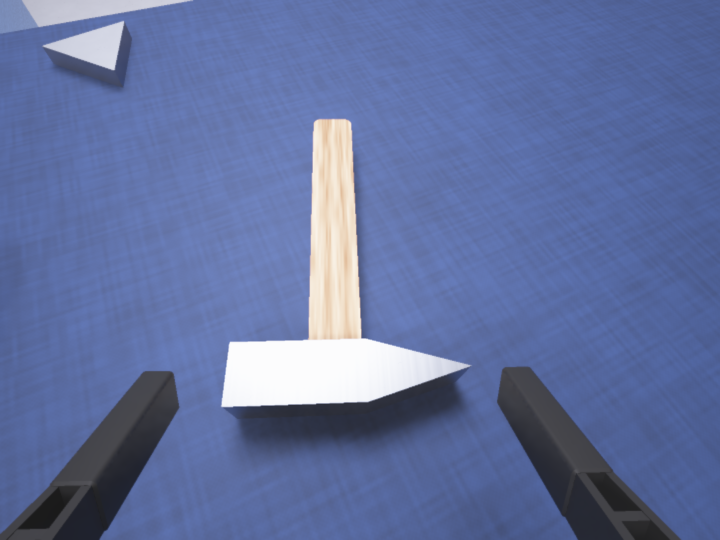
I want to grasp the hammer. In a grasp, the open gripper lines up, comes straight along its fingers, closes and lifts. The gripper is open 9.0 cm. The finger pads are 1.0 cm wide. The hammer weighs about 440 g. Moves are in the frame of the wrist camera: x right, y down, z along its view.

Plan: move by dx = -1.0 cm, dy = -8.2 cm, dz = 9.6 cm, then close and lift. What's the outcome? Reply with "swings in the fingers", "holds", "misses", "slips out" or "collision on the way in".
misses

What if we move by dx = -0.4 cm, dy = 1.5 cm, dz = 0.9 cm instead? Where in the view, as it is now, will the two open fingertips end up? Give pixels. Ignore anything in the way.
[179, 430] and [476, 424]

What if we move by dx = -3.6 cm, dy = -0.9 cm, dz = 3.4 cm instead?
[121, 336] and [369, 334]

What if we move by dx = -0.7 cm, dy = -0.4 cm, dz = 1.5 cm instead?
[176, 362] and [459, 359]

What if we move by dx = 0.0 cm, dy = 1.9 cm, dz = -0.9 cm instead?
[160, 474] and [510, 466]
